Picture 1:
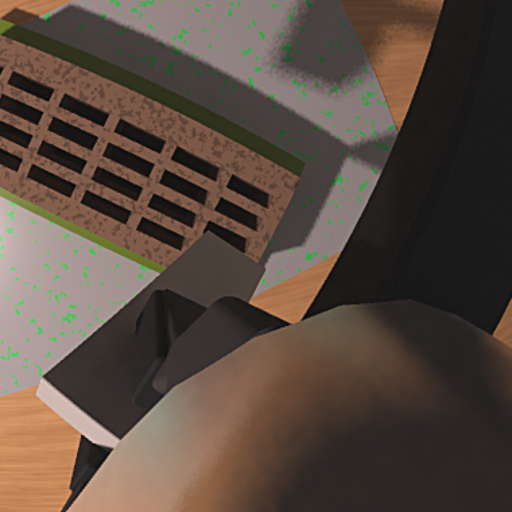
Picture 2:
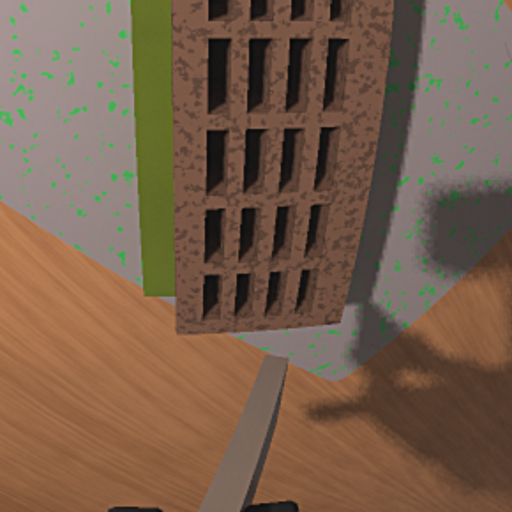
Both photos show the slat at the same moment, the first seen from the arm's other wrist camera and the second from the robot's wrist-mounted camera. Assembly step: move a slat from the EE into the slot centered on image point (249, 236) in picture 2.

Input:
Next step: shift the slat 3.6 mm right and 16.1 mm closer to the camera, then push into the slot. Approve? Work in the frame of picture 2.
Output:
Not yet. Tilt the slat's rear end 14 degrees right and 26 degrees farther from the camera, pivoting on its tip. Then make that move, and guide it straight in.
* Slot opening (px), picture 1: (173, 210)
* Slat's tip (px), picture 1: (232, 256)
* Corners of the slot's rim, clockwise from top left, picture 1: (153, 192), (199, 215), (192, 228), (147, 206)
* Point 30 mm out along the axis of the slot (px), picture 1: (179, 223)
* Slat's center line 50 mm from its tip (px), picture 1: (158, 349)
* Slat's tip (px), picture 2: (271, 390)
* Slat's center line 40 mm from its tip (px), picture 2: (237, 486)
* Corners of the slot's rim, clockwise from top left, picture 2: (241, 207), (262, 207), (257, 262), (237, 263)
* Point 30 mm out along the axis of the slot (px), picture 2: (265, 300)
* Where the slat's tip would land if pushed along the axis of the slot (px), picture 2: (247, 275)
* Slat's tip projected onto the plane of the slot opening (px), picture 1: (208, 227)
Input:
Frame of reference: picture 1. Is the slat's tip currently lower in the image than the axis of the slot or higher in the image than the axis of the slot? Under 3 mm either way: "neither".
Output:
Lower
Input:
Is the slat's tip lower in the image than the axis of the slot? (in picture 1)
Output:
Yes
